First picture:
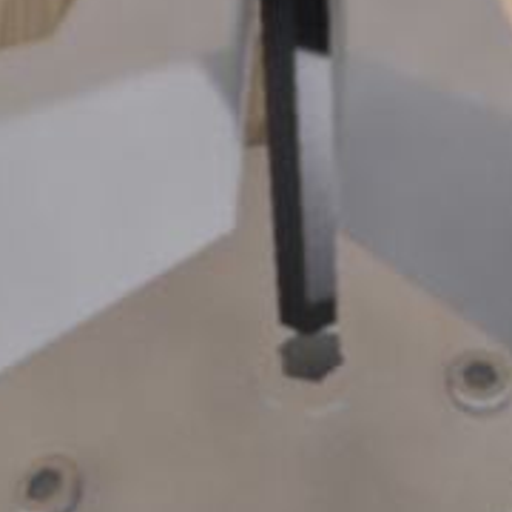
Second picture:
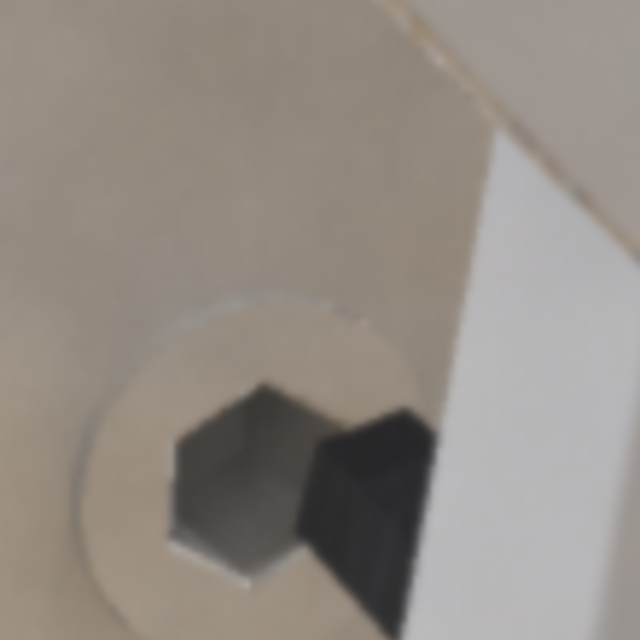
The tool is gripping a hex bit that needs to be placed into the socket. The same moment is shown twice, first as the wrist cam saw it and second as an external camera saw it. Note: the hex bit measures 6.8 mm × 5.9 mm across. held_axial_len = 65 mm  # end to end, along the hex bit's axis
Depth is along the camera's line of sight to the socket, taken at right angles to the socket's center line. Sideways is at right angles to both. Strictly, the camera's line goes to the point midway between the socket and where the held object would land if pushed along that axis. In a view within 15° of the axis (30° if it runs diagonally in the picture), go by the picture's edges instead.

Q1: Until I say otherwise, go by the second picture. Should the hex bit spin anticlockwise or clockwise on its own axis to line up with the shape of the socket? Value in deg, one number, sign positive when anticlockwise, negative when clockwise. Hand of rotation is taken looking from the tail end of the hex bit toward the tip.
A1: 10

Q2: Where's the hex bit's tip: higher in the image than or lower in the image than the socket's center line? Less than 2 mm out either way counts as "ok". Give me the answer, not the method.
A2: Higher

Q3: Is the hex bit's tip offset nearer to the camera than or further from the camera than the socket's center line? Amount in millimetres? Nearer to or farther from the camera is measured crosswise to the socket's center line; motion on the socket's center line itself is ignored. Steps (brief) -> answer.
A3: The second picture: tip at (378, 491), socket at (259, 484)
The first picture: tip at (308, 312), socket at (311, 352)
Let g be the gap along the axis, d the offset away from the second picture's camera, and s the offset downward in the second picture
s ≈ -2.5 mm
In the second picture it looks 3.3 mm out along the axis: 0.55 g + 0.84 d + 0.01 s = 3.3
In the first picture it looks 0.4 mm across the axis (right is positive): -0.79 d + 0.62 s = 0.4
Solving: g = 9.8 mm, d = -2.5 mm
Answer: Nearer, 2.5 mm
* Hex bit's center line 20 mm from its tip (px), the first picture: (301, 153)
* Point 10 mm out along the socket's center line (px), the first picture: (299, 287)
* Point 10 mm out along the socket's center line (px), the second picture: (382, 584)
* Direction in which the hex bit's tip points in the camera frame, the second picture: [-0.19, -0.32, 0.93]
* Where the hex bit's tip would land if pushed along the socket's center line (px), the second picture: (256, 395)
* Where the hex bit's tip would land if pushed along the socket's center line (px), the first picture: (320, 378)

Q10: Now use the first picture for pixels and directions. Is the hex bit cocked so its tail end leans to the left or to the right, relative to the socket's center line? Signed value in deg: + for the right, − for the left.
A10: 6

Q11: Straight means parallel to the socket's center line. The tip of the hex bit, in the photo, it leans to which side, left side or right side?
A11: left

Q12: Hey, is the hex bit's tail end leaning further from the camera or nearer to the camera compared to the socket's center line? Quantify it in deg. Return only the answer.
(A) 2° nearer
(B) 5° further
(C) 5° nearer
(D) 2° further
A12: D

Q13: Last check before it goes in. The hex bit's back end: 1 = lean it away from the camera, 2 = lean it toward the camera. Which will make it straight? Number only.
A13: 2
